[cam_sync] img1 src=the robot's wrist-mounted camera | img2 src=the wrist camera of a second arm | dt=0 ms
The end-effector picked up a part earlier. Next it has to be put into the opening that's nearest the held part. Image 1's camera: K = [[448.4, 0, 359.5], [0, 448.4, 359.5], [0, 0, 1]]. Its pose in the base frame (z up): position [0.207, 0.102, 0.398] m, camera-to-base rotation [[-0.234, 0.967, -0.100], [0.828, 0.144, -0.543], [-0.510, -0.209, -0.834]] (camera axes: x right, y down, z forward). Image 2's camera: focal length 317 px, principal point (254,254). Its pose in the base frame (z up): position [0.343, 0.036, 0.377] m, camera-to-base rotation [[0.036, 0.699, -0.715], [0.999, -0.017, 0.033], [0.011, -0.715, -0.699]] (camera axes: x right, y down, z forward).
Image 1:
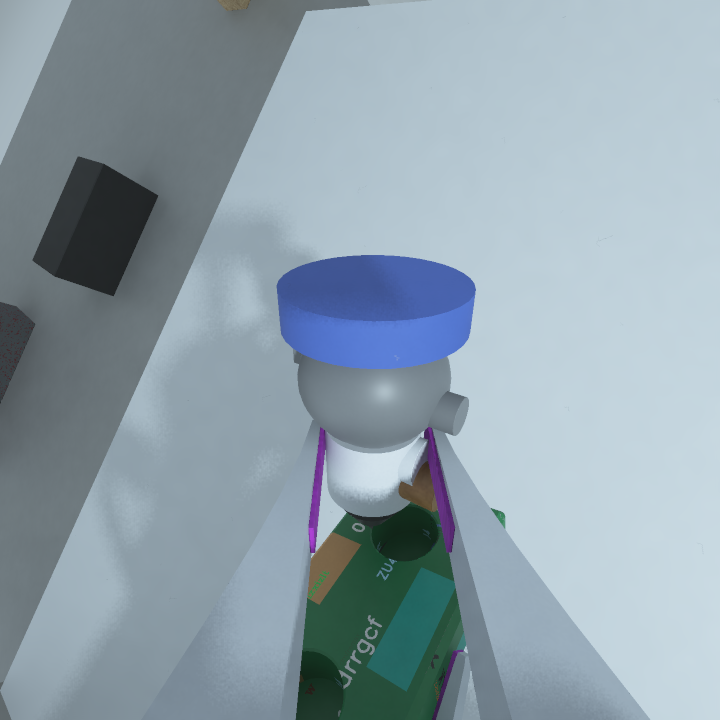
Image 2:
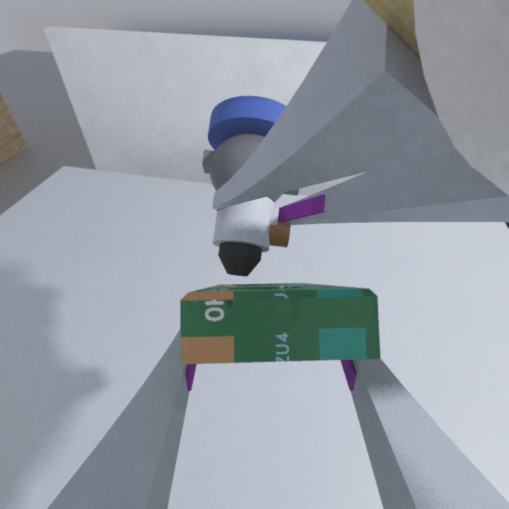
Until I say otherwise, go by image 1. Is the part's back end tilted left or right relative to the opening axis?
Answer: Right

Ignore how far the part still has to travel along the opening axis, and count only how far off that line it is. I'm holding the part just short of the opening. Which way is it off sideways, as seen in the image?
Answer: Left.

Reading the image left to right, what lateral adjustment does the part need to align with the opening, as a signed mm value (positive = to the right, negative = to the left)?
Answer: +9.4 mm

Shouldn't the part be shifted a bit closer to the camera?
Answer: Yes

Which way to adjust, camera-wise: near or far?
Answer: Near.
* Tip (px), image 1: (371,513)
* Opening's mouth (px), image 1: (404,530)
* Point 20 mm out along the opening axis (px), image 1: (396,485)
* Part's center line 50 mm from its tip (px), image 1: (373,382)
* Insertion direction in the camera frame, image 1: [0.16, 0.86, 0.48]
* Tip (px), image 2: (237,274)
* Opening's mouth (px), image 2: (259,284)
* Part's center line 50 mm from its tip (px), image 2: (249,177)
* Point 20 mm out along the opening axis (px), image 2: (258,243)
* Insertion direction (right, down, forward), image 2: [0.02, 1.00, -0.07]
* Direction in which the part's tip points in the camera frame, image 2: [-0.11, 0.98, -0.17]
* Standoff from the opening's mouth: 5.0 mm
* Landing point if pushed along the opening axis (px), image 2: (237,285)
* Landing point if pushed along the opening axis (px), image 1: (373,524)

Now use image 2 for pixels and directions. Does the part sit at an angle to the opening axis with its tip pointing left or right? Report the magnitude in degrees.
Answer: Left, 8°
